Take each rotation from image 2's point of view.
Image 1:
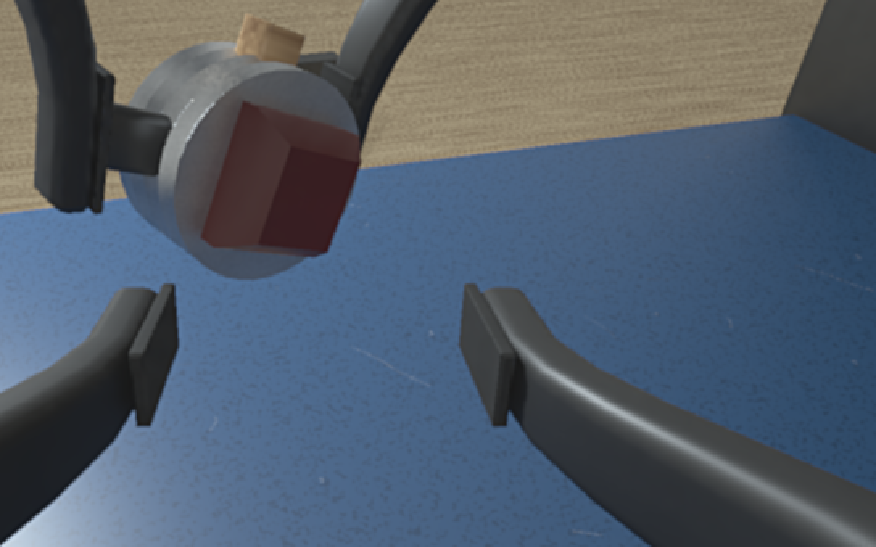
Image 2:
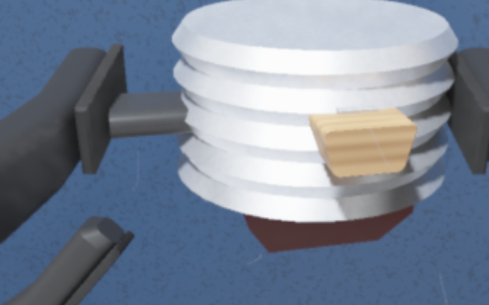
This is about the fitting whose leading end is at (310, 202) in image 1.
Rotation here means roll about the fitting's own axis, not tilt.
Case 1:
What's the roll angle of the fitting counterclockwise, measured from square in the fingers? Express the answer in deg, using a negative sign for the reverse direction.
13
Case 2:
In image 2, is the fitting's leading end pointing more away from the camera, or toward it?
away
